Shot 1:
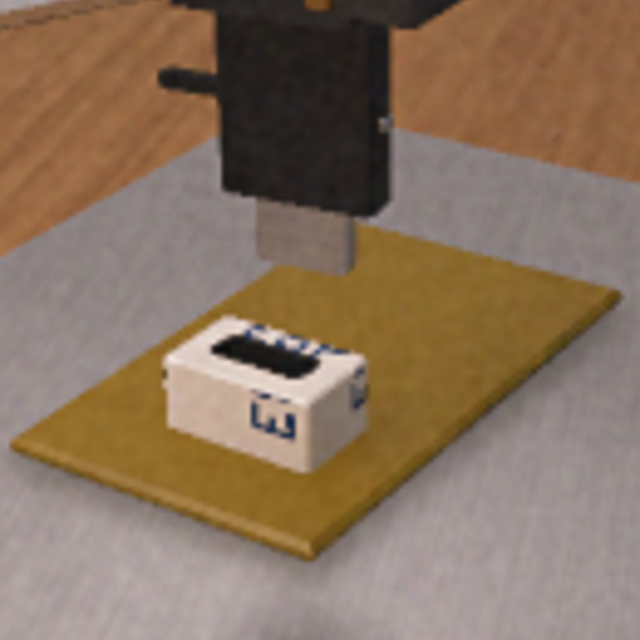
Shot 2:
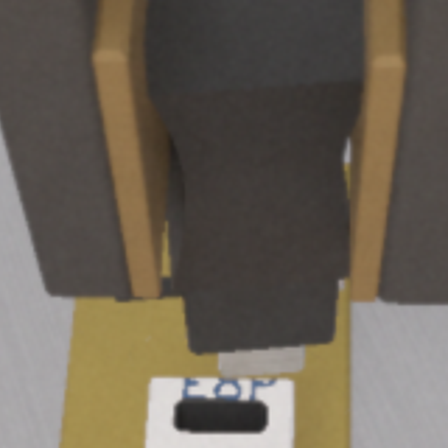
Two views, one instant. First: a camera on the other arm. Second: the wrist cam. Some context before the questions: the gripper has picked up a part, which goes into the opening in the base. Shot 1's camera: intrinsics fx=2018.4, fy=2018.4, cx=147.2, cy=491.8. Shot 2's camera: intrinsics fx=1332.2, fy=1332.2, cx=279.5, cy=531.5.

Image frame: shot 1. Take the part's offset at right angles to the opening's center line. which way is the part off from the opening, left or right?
right
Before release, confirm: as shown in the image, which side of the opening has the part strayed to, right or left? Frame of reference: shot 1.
Right
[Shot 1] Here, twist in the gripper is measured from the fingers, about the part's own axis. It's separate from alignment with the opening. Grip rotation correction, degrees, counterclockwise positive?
-7.0°
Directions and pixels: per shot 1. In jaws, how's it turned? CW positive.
-7.0°
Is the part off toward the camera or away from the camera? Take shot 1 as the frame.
toward the camera
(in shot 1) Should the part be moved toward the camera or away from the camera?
away from the camera
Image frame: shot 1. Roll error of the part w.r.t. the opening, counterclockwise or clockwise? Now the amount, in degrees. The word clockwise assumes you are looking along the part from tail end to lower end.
7.0° counterclockwise
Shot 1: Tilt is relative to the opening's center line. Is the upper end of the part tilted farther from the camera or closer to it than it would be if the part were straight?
closer
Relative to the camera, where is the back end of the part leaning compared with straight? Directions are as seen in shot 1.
Toward the camera
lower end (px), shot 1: (306, 261)
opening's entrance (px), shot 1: (265, 356)
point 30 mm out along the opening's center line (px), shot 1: (260, 75)
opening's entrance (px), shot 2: (220, 415)
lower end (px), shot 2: (261, 363)
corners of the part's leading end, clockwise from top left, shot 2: (219, 356), (299, 349), (302, 371), (222, 378)
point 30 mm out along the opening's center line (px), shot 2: (210, 267)
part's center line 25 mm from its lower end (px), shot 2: (258, 232)
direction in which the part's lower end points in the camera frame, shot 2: [0.00, 0.40, 0.92]
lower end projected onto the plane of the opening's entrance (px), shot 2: (261, 416)
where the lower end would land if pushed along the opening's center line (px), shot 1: (307, 369)
